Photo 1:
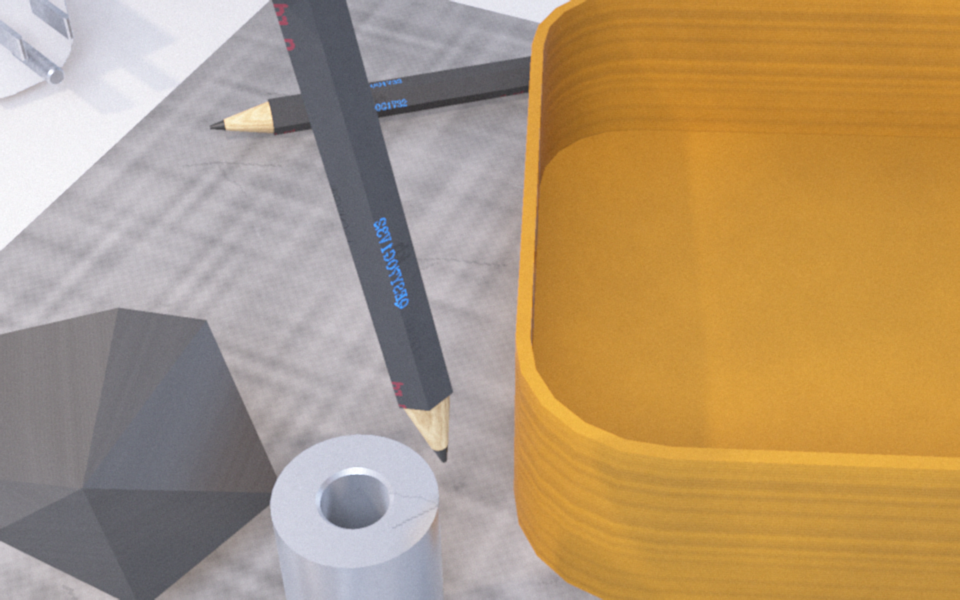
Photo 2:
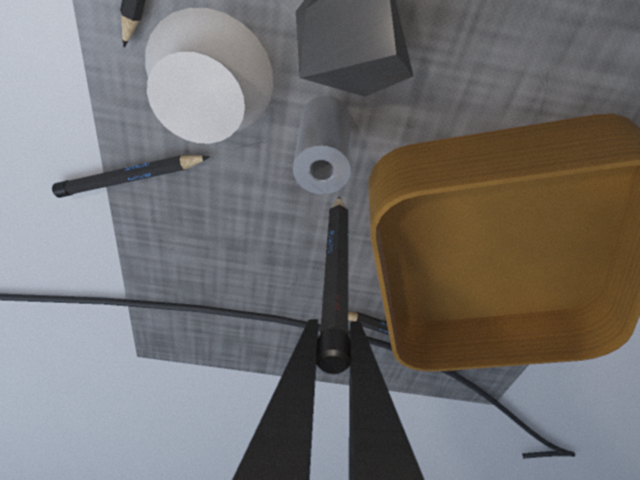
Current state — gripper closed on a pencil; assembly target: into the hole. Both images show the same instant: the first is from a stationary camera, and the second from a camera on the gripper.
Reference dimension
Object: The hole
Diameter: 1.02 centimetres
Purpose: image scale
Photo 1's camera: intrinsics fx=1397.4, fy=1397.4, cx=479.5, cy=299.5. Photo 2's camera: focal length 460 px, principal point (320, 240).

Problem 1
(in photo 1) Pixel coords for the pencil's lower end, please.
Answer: (444, 460)

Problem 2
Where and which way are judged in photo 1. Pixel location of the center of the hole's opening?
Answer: (354, 498)

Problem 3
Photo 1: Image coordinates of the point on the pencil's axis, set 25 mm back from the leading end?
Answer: (407, 336)

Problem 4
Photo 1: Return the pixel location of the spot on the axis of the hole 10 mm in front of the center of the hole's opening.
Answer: (349, 453)

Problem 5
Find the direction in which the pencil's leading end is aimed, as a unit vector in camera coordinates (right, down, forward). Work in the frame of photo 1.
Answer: [0.18, 0.74, 0.65]

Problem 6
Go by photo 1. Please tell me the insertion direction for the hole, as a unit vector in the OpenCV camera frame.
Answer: [0.01, 0.72, 0.69]

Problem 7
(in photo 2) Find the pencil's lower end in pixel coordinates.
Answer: (339, 197)

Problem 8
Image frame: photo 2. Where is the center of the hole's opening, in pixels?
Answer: (321, 171)

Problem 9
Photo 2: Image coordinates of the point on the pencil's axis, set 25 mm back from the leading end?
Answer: (338, 226)

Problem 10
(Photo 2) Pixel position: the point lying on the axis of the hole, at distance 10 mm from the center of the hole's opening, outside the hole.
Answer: (320, 184)

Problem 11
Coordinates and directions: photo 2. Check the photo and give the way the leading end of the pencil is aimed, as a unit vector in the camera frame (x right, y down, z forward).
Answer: [0.05, -0.53, 0.85]

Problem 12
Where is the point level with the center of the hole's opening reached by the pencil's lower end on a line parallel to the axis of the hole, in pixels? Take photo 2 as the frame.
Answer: (339, 193)

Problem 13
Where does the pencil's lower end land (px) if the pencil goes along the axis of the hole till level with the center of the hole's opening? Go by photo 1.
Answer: (444, 474)

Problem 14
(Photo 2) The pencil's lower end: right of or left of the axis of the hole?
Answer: Right

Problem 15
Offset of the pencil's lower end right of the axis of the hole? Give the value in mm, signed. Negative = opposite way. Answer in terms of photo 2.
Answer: 8.1

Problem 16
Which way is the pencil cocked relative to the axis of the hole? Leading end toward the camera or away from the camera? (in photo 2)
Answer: Away

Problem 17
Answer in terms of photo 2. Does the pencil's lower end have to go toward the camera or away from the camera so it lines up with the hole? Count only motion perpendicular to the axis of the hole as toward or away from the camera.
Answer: Toward

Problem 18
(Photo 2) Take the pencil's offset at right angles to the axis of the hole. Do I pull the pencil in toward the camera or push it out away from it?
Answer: Pull it in toward the camera, 11.1 mm.

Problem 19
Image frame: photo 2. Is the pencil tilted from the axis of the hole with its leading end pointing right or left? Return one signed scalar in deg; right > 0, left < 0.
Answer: 0
